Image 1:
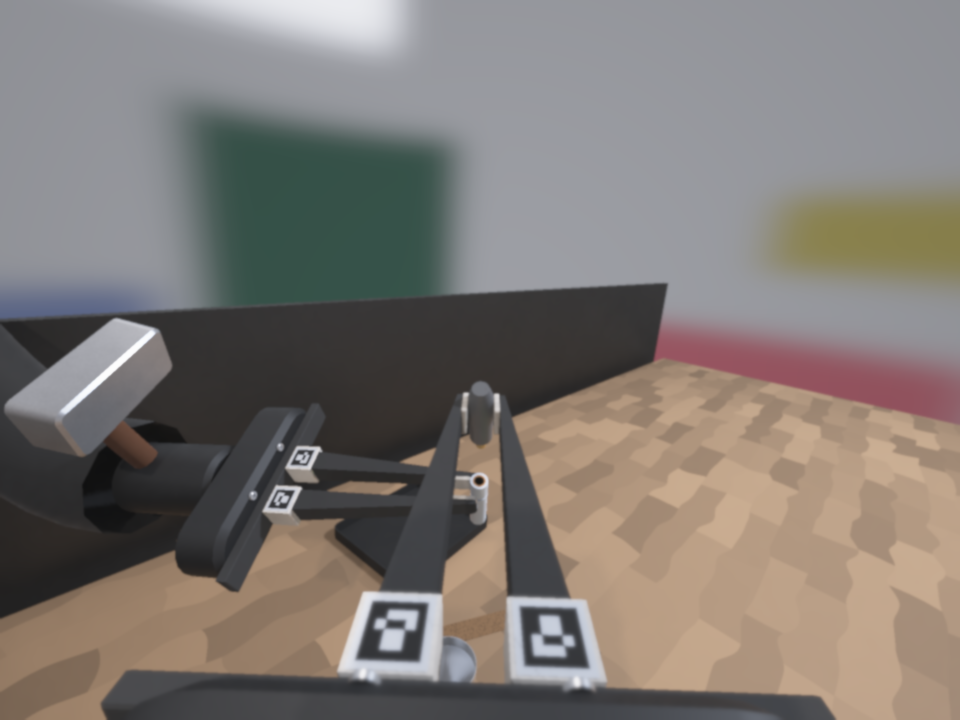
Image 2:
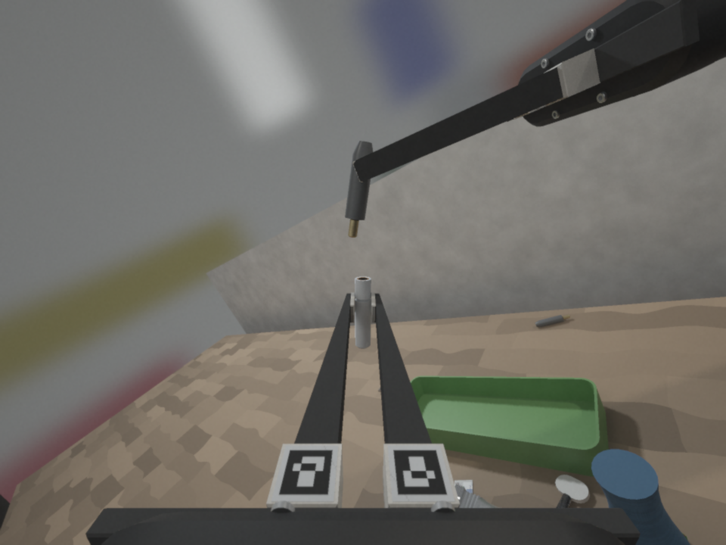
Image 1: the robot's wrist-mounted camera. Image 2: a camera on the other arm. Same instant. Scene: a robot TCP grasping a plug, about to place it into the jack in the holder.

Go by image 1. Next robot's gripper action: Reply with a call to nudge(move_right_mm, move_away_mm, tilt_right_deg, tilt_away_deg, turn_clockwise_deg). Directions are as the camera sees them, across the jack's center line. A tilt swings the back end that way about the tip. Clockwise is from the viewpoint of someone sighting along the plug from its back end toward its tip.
nudge(-0.2, -6.4, 1, 8, 0)
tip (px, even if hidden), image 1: (481, 445)
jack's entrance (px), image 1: (479, 480)
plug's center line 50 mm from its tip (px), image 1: (480, 392)
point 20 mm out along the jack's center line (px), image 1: (480, 461)
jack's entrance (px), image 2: (363, 278)
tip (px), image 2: (352, 237)
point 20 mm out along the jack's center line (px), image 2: (363, 246)
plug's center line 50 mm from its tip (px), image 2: (364, 148)
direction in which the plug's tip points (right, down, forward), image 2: [-0.14, 0.96, 0.26]
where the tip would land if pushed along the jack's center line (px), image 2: (352, 278)
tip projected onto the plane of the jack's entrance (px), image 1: (480, 471)

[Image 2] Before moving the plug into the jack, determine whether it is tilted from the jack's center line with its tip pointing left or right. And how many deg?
left, 8°
